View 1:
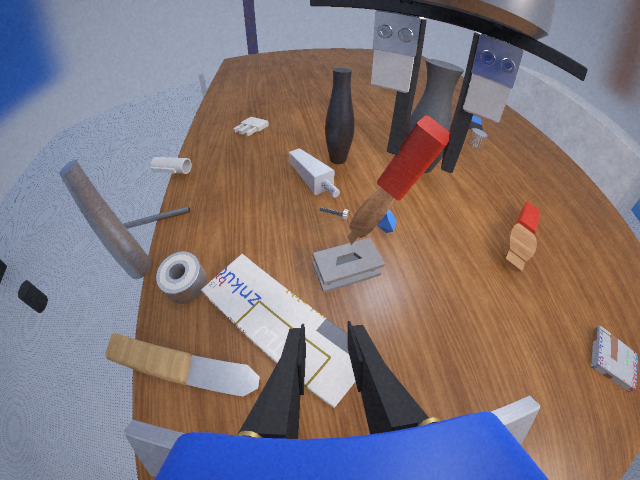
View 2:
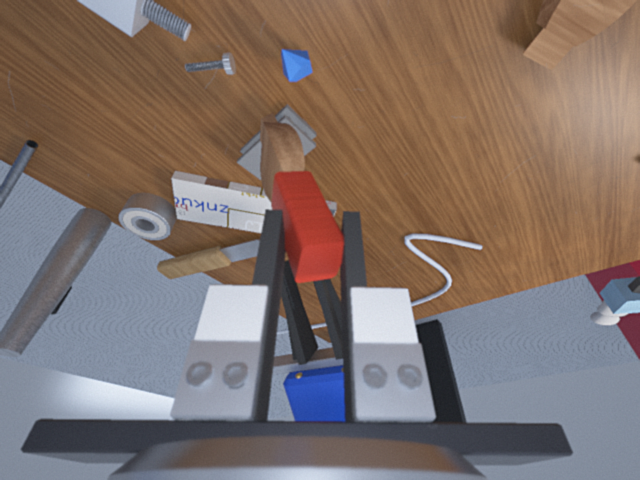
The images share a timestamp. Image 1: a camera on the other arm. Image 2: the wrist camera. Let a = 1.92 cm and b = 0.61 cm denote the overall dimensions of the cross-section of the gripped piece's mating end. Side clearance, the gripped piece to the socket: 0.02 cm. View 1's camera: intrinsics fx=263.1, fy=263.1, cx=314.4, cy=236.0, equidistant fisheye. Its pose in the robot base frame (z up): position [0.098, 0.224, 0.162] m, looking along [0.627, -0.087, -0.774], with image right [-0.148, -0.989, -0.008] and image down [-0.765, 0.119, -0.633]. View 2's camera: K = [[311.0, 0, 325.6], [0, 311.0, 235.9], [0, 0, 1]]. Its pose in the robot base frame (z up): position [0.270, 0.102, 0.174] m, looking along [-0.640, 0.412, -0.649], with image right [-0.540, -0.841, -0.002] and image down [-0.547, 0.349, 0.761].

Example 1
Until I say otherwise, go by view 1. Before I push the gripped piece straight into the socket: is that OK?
No. Swing the gripped piece's tail end 19° to the left and 3° further from the camera, pivoting on its tip. Turn it 35° clockwise, as seen from its tail end. Shift the gripped piece 2.1 mm to the left and 19.1 mm nearer to the camera. Then guide it straight in.
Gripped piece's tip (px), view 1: (354, 234)
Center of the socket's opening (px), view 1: (347, 258)
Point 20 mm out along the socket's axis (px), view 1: (350, 239)
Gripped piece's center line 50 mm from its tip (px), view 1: (389, 190)
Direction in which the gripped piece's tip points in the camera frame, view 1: [-0.30, 0.51, 0.81]
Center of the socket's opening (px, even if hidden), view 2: (274, 155)
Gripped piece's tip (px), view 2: (265, 128)
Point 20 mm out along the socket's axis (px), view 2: (270, 176)
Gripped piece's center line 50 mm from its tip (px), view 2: (288, 183)
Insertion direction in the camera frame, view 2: [0.00, -0.76, 0.65]
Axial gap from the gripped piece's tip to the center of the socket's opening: 2.8 mm
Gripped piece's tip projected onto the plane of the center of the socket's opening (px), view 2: (266, 126)
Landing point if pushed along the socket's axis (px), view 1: (354, 237)
